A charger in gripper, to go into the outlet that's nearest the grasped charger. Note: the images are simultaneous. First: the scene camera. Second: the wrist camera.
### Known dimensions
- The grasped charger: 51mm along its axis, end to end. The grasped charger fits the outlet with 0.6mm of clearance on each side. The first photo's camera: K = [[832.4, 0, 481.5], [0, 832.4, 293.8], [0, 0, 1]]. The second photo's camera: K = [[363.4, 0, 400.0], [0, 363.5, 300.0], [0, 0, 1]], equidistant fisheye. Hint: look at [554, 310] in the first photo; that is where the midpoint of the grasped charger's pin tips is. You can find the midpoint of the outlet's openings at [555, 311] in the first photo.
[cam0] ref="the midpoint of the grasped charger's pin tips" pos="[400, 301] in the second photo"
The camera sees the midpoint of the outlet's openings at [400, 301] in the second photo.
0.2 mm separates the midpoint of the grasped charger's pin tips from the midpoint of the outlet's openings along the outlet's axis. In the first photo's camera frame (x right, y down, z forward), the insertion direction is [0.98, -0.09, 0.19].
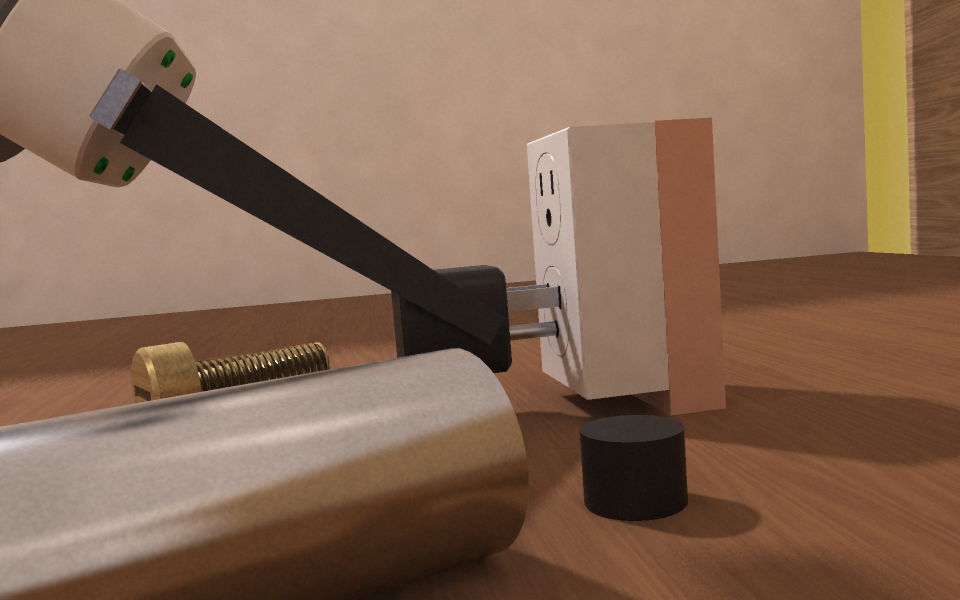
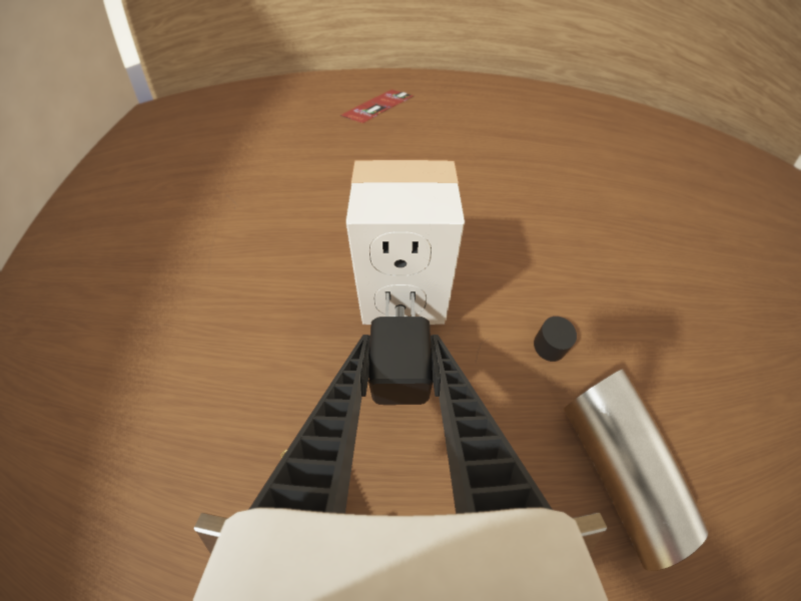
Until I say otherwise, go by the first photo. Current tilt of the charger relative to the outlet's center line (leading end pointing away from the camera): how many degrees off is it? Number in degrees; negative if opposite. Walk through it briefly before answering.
If it were straight, the charger would be seen about 74° from end-on
It's seen about 74° from end-on
Its back end leans 74 - 74 = 0°
Answer: 0

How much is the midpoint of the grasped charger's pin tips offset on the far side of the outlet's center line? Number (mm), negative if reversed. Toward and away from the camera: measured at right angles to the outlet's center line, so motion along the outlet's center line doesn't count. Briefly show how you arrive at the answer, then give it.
The first photo: leading end at [554, 310], outlet at [555, 311]
The second photo: leading end at [400, 301], outlet at [400, 301]
Let g be the gap along the axis, d the offset away from the first photo's camera, and s the offset downward in the first photo
s ≈ -0.4 mm
In the first photo it looks 0.2 mm out along the axis: 0.96 g + 0.27 d = 0.2
In the second photo it looks -0.2 mm across the axis (right is positive): -0.99 d + 0.13 s = -0.2
Solving: g = 0.2 mm, d = 0.1 mm
Answer: 0.1

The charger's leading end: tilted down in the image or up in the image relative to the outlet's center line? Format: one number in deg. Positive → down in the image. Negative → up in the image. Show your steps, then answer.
Leading end at [554, 310]
50 mm back along its center line: [402, 326]
If it were straight, that would be at [402, 325]
The difference has a component of 1.0 px down in the image
At about 3.17 px/mm, that's 1.0 / 3.17 = 0.3 mm
Its back end leans asin(0.3 / 50) = 0° that way
Answer: 0

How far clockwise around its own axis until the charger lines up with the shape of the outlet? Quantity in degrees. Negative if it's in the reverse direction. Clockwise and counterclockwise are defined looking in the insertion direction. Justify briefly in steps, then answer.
Across its leading end, its midline runs from [552, 285] to [556, 335]
Matched to the outlet, that would run from [552, 285] to [556, 335]
So it's rolled about 0°
Answer: 0
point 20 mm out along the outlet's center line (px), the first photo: [495, 317]
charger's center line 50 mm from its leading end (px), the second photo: [400, 392]
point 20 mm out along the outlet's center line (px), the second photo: [400, 334]
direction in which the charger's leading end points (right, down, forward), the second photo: [-0.01, -0.83, 0.56]
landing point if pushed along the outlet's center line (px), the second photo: [400, 301]
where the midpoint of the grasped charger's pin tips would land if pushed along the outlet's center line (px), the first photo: [554, 310]

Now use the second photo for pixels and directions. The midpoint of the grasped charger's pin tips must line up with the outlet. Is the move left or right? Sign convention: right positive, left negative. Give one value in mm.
0.2
